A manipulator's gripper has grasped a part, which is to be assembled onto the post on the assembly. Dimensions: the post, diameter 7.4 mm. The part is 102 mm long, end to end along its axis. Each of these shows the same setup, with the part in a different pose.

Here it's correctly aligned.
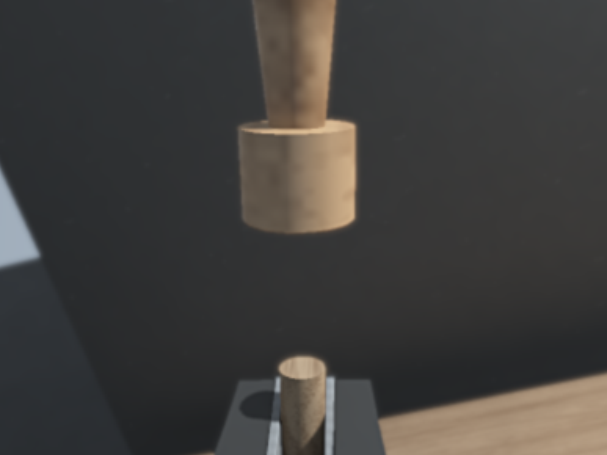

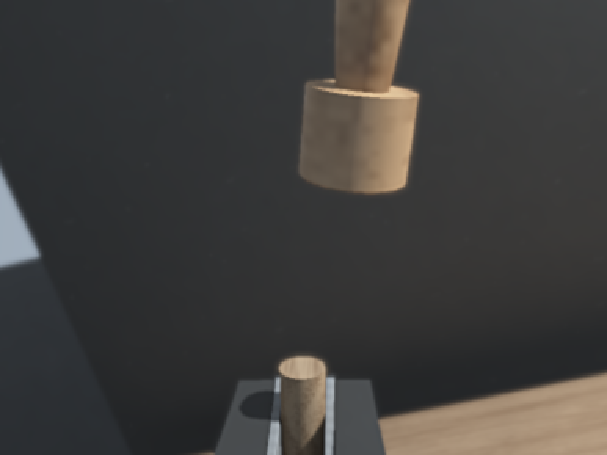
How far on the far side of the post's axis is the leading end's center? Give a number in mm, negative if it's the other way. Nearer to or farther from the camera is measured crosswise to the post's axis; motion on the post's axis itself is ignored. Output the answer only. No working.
+6

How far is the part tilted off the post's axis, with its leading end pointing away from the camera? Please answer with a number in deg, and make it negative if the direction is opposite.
+3

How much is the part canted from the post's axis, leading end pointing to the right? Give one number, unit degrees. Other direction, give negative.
-6

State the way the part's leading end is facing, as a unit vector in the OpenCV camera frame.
[-0.10, 0.92, 0.38]

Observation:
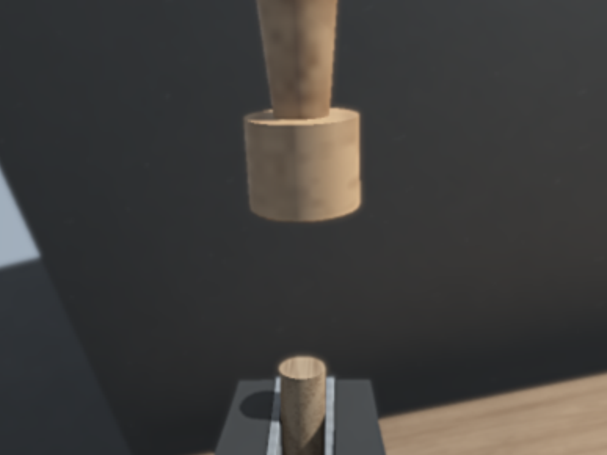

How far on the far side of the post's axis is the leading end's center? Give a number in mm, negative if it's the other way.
+2

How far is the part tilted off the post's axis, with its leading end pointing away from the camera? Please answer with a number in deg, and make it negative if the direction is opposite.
+2

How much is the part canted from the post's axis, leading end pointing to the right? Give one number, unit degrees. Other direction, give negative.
+1

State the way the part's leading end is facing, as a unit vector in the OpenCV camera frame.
[0.02, 0.93, 0.37]

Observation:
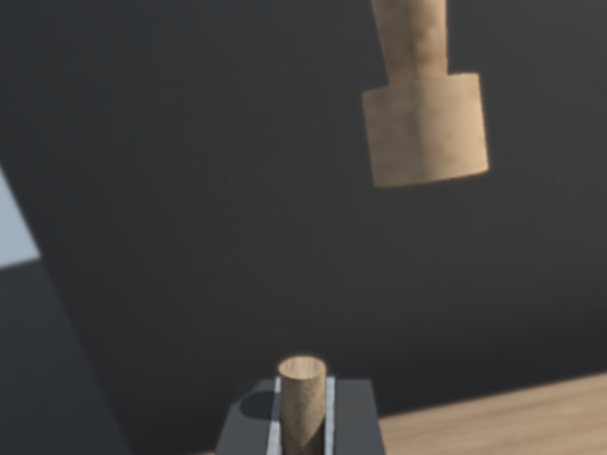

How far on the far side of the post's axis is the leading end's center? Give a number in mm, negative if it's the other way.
+2

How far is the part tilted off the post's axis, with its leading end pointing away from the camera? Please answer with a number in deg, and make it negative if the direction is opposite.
-8

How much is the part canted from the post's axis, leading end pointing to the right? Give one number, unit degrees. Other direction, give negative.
+9

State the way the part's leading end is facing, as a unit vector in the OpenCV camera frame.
[0.15, 0.97, 0.18]

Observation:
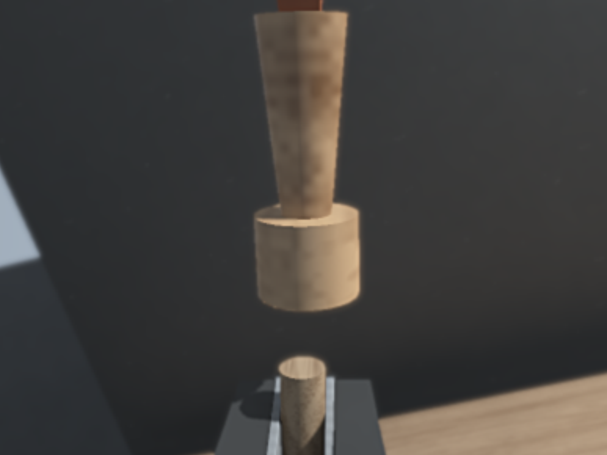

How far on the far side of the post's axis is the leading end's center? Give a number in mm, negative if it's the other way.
+6

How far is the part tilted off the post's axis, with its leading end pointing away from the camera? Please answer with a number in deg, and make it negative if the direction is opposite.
-2

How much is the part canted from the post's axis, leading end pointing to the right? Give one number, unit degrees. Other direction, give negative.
+1

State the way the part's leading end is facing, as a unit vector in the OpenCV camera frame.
[0.02, 0.95, 0.30]

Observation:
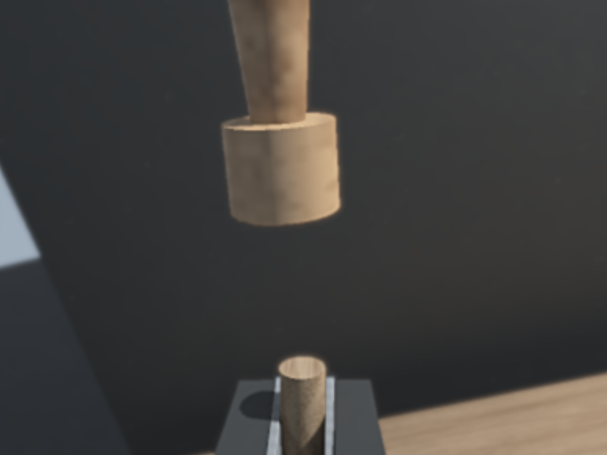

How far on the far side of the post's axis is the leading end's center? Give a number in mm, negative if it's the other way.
+3

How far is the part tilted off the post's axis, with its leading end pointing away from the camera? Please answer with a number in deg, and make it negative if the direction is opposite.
+1

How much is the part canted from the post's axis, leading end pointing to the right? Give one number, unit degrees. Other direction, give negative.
+3

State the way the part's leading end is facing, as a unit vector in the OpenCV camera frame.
[0.05, 0.93, 0.35]

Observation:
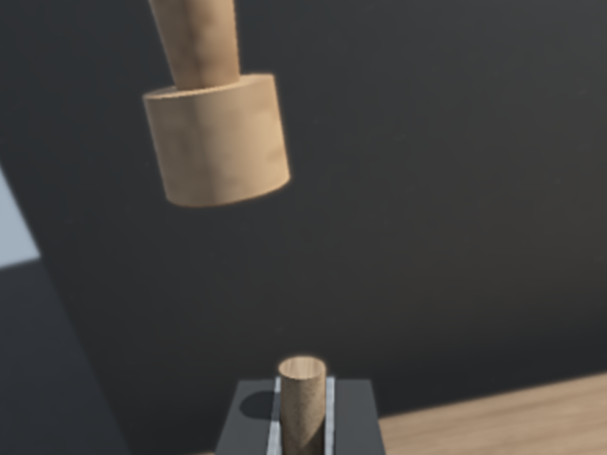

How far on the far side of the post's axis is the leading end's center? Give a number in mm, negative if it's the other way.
-6

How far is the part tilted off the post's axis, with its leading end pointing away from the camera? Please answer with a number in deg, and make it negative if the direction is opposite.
+2

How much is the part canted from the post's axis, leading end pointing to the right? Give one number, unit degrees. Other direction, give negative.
+8

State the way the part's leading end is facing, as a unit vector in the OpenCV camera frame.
[0.13, 0.92, 0.38]

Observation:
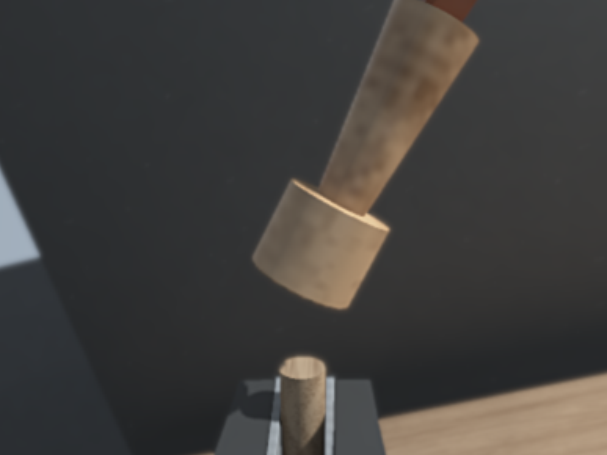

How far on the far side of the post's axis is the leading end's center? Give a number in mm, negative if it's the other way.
0

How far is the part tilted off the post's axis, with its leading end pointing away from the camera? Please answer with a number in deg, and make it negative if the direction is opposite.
-6

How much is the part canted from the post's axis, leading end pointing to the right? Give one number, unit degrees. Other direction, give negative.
-28

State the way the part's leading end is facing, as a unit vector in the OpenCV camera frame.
[-0.46, 0.87, 0.18]
